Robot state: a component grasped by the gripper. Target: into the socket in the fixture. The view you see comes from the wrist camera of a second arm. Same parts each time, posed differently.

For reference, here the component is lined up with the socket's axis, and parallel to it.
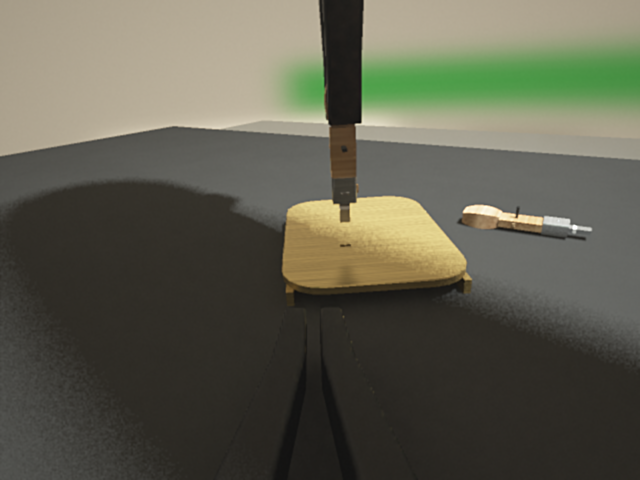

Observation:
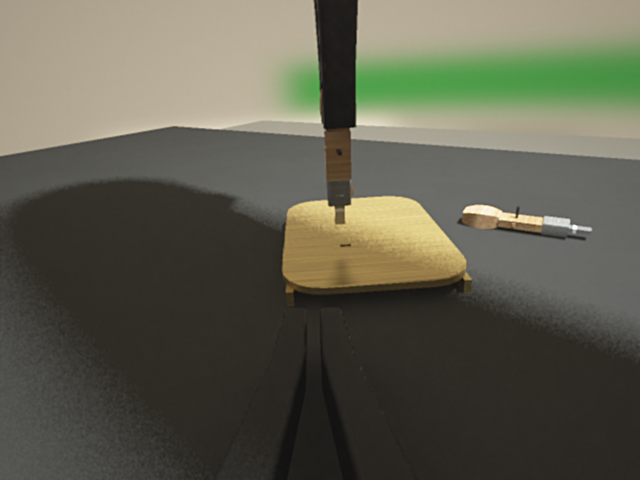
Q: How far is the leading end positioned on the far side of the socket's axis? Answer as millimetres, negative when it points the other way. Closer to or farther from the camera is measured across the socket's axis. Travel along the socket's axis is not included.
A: 1.9
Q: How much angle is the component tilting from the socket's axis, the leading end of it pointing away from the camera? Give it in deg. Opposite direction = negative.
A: 0
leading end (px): (340, 223)

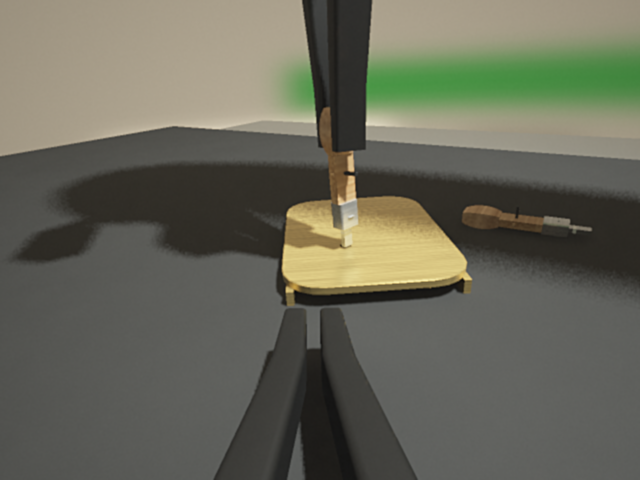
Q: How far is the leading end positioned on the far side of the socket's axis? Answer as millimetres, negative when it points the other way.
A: -2.0
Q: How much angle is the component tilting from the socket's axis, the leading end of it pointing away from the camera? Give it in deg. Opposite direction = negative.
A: -2
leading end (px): (347, 245)

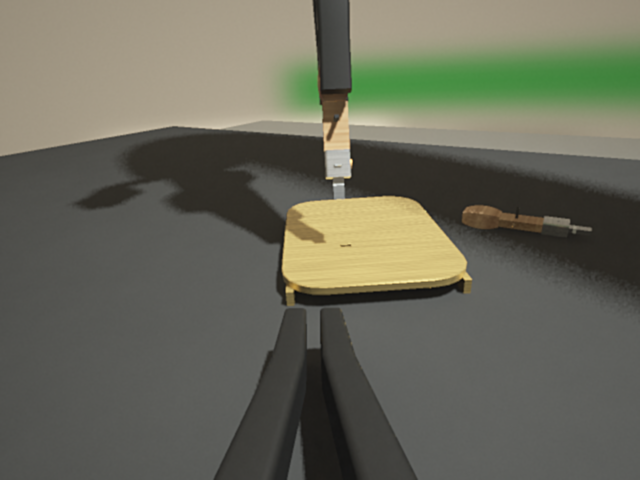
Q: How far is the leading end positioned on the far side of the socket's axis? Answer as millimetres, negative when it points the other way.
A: -2.2
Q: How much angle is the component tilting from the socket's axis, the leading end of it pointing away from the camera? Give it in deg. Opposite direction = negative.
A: -21
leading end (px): (339, 199)

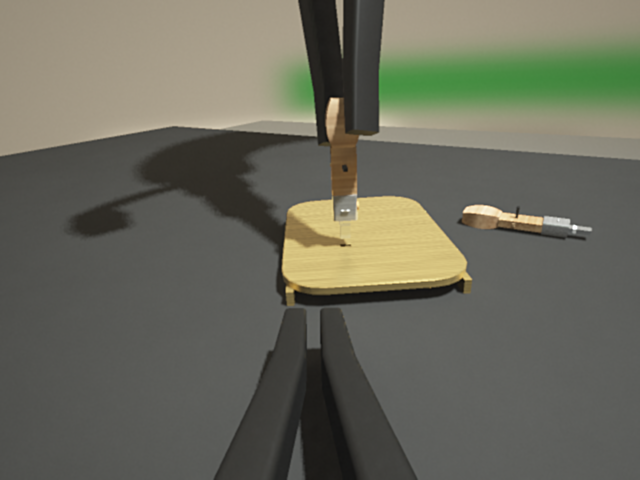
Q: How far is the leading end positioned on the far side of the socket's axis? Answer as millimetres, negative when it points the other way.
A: -0.1
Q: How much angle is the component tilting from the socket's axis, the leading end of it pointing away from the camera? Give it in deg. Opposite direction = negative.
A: 0
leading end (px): (345, 237)

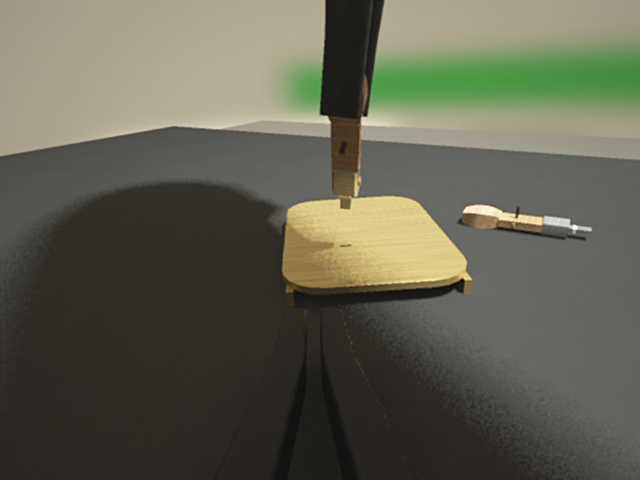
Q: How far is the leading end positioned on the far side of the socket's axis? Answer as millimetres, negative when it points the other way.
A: -2.4
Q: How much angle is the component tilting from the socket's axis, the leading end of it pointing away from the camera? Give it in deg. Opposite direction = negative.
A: 22
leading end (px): (345, 207)

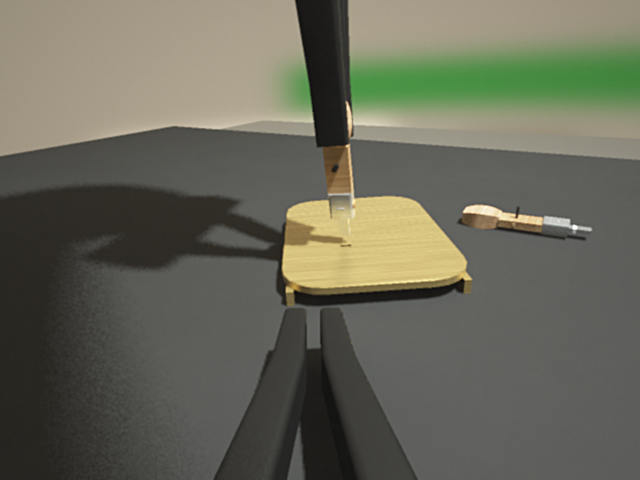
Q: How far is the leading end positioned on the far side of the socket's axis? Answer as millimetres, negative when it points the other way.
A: 3.5
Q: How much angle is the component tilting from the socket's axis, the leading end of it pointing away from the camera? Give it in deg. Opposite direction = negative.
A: 3
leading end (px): (344, 234)

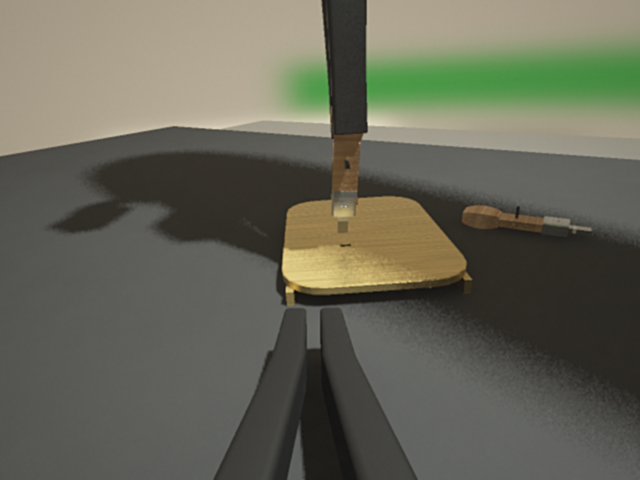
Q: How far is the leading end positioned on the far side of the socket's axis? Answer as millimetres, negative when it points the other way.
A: 0.9
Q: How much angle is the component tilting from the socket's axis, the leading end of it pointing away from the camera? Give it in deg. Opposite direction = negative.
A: 5
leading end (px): (342, 231)
